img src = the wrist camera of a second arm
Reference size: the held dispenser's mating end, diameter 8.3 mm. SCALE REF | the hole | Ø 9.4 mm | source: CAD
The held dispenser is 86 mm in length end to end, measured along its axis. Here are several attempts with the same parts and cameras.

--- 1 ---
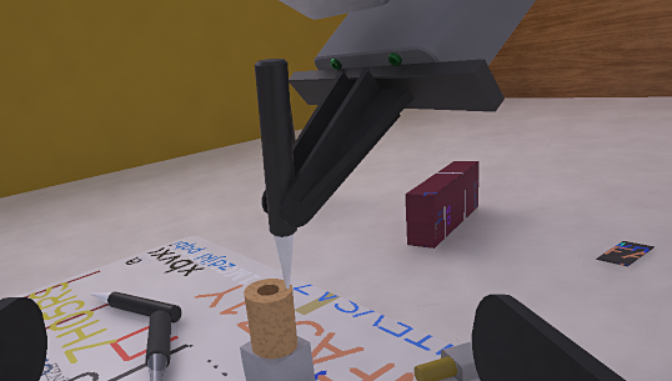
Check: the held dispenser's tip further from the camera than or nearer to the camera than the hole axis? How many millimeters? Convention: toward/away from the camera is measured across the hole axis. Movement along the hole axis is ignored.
nearer, 4.2 mm
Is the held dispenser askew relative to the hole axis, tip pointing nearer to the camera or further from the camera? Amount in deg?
further, 3°
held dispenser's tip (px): (287, 287)

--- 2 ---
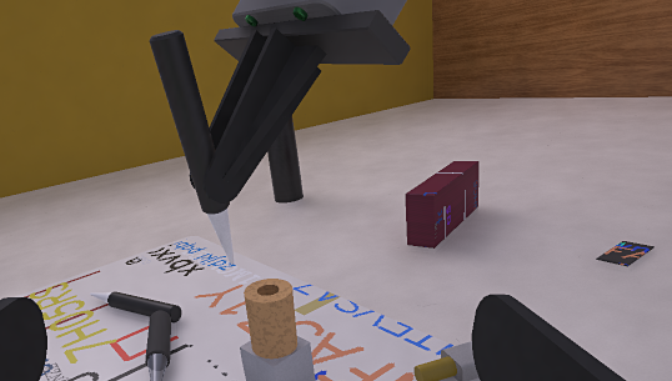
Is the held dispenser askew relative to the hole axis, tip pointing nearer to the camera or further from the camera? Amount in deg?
further, 6°
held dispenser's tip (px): (232, 263)

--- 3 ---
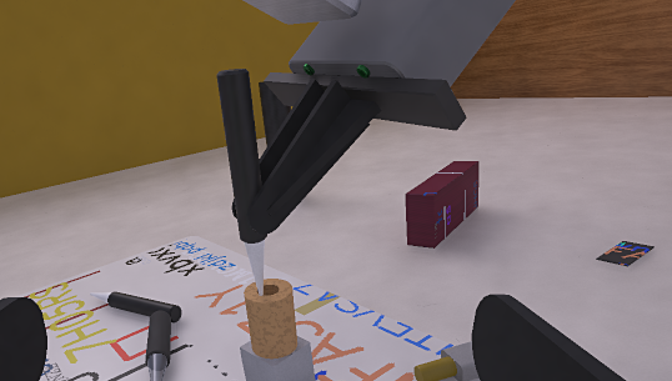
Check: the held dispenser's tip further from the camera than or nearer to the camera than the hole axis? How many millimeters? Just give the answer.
nearer, 4.0 mm
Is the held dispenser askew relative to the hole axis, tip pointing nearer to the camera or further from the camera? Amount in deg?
0°
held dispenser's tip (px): (261, 294)

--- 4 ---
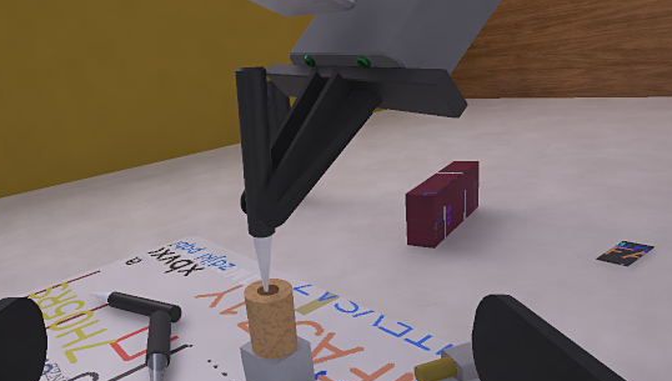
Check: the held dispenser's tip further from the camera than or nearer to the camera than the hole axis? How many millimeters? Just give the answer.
nearer, 1.2 mm
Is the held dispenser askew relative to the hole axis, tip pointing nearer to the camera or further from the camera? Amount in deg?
nearer, 3°
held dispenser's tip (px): (266, 290)

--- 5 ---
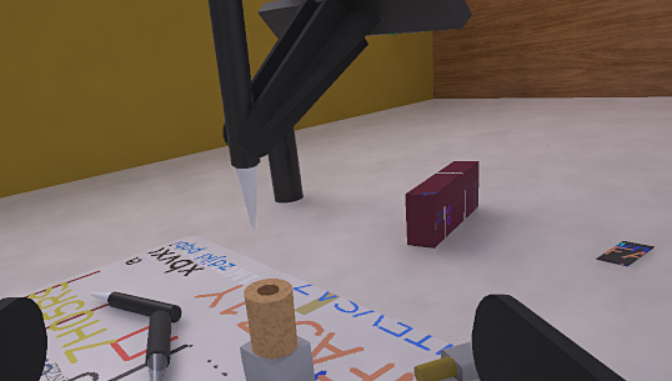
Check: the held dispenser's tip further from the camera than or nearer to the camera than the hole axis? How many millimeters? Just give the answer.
nearer, 1.1 mm
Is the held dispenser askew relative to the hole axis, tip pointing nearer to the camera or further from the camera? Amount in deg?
0°
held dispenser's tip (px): (254, 228)

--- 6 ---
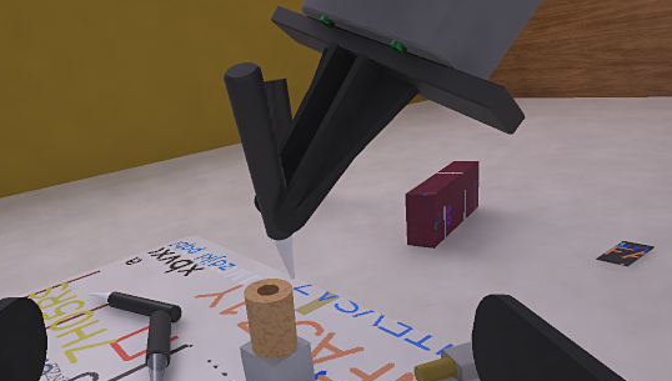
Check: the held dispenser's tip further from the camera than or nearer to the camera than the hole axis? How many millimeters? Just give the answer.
nearer, 5.1 mm
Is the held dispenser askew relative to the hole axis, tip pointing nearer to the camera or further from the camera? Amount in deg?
further, 19°
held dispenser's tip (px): (292, 277)

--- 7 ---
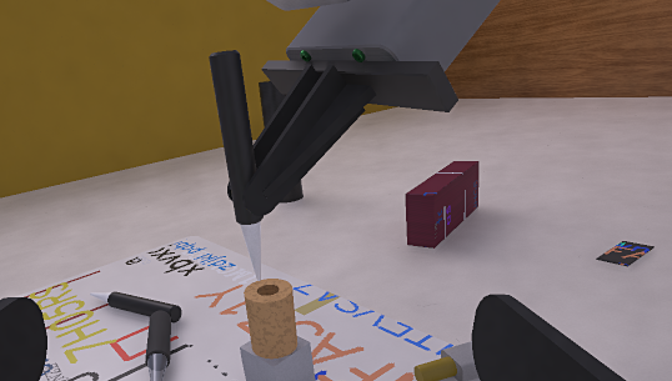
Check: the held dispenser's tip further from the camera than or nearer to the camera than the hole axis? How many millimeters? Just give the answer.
nearer, 1.6 mm
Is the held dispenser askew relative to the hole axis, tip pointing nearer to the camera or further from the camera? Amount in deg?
nearer, 5°
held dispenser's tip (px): (259, 280)
